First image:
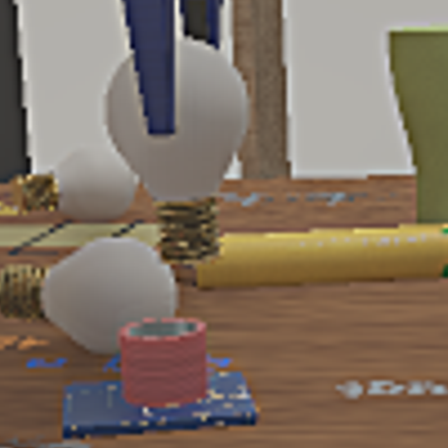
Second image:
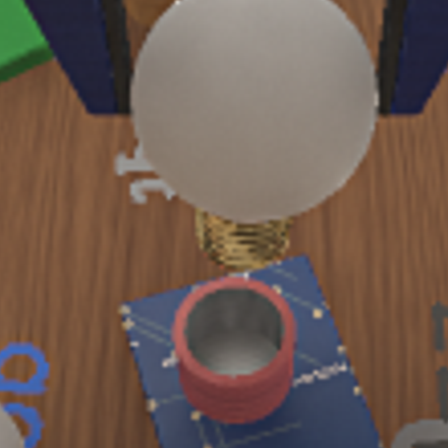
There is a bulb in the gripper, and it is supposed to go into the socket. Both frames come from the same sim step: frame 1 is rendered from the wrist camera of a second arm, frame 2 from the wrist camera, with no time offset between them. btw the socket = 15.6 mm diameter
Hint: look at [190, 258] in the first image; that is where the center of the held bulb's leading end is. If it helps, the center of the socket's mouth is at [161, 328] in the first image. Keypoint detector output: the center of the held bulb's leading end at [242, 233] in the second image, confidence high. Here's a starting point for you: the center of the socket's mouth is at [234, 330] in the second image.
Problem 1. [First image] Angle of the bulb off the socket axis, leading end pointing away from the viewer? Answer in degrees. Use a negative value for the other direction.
3
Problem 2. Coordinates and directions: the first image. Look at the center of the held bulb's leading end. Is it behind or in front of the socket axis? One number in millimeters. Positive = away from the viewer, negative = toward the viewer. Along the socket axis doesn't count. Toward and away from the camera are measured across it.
-3.4
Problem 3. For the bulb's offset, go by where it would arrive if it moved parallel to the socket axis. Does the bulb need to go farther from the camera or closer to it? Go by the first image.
Farther from the camera, by 3.4 mm.
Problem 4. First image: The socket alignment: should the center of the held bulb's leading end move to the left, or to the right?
Left
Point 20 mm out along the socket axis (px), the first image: [155, 238]
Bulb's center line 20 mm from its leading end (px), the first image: [182, 166]
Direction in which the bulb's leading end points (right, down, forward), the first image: [0.08, 0.95, 0.30]
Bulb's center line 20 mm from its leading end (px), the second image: [249, 153]
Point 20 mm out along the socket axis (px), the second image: [232, 265]
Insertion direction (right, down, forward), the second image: [0.00, 0.57, 0.82]
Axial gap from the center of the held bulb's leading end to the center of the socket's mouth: 15.8 mm
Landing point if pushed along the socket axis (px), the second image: [243, 286]
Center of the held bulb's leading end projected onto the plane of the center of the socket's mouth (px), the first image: [195, 330]
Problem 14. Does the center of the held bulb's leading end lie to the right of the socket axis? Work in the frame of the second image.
Yes
